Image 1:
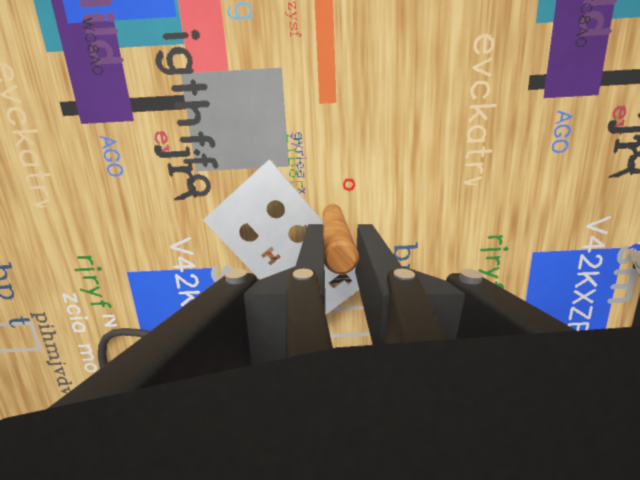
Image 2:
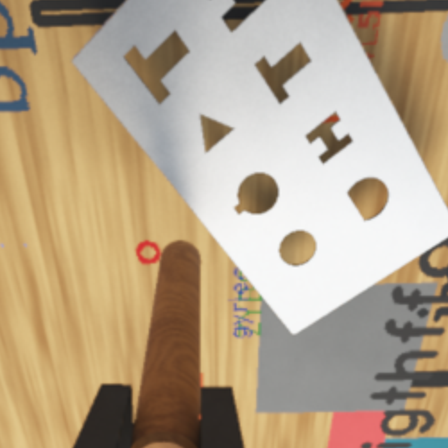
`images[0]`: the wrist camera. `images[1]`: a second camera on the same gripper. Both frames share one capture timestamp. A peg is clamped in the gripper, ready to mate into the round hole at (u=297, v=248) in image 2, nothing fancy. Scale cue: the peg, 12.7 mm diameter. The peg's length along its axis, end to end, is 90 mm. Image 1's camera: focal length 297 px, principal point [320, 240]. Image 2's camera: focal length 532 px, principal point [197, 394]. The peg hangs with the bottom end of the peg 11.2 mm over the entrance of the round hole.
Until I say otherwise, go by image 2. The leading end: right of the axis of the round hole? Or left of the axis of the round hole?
left
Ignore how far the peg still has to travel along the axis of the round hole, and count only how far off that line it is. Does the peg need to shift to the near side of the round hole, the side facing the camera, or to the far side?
far
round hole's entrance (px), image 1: [275, 209]
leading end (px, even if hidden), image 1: [332, 213]
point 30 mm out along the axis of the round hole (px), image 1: [268, 217]
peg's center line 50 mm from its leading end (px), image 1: [335, 231]
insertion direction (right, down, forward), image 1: [0.00, -0.26, 0.97]
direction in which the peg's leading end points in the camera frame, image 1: [0.01, -0.27, 0.96]
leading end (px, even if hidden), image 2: [180, 258]
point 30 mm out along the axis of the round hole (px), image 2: [311, 290]
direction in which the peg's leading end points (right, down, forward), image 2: [0.01, -0.61, 0.79]
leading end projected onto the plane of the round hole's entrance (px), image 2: [182, 244]
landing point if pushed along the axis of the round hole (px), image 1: [331, 210]
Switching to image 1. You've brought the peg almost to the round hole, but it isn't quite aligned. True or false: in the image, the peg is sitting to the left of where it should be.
False
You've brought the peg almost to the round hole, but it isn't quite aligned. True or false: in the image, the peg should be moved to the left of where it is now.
True
